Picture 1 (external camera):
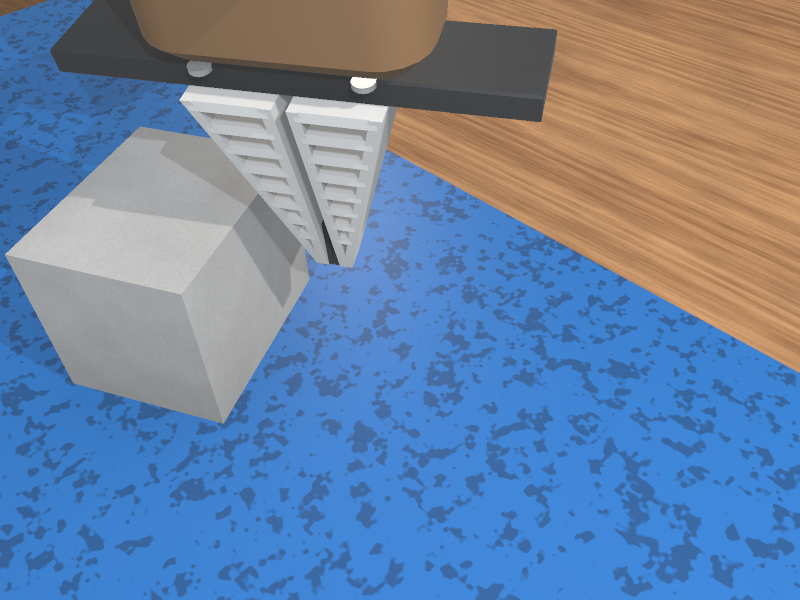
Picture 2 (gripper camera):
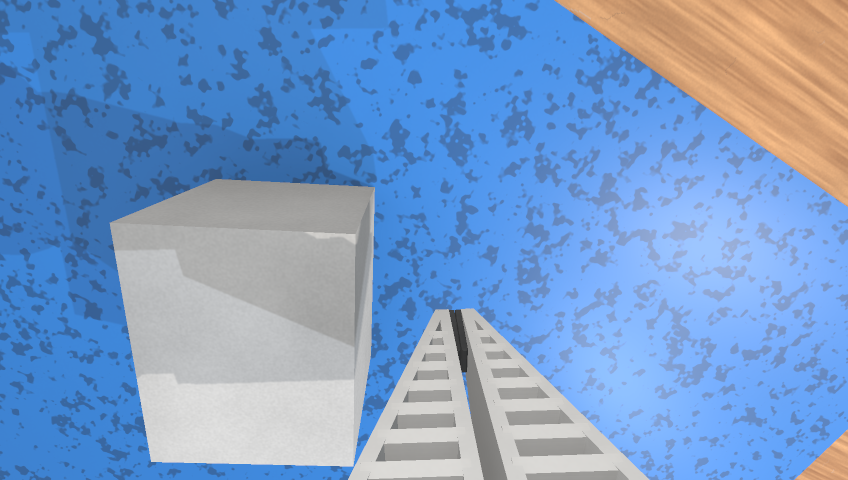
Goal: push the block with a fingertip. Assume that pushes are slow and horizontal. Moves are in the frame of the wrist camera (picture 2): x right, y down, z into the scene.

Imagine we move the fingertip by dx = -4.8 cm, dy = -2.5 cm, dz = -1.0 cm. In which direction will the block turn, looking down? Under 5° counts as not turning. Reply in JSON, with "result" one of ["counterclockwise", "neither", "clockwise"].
{"result": "counterclockwise"}

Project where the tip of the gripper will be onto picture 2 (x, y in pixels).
(255, 222)

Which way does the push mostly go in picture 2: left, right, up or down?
left

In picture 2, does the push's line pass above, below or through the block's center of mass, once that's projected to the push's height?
Above it
